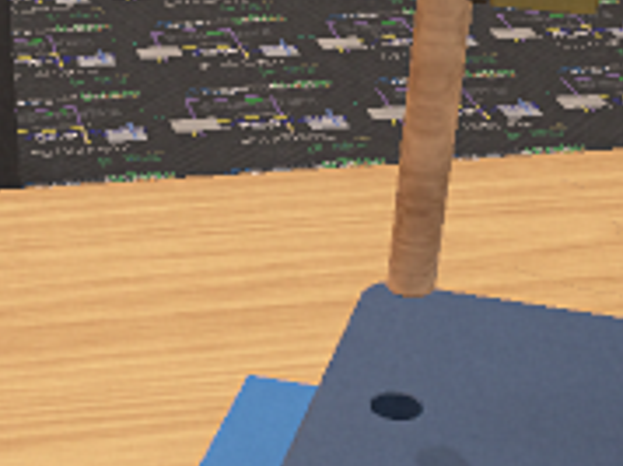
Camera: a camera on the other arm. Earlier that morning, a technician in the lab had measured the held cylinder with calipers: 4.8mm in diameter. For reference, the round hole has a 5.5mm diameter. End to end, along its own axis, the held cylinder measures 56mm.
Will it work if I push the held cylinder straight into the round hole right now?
Yes. It's lined up and straight, so push it straight in.
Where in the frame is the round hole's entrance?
(396, 405)
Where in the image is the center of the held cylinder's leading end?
(410, 288)
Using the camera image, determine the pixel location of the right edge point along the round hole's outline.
(422, 408)
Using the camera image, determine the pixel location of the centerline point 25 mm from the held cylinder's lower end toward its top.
(441, 29)
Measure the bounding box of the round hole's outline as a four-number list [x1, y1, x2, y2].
[370, 392, 422, 419]
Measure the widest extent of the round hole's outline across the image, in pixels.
52 px
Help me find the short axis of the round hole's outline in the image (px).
27 px
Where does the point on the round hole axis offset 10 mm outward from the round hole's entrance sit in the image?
(406, 319)
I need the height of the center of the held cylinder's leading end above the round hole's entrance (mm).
13.4 mm
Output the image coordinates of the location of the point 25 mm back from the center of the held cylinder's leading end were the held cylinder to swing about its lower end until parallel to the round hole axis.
(441, 30)
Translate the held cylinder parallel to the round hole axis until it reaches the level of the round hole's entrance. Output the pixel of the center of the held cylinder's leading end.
(396, 405)
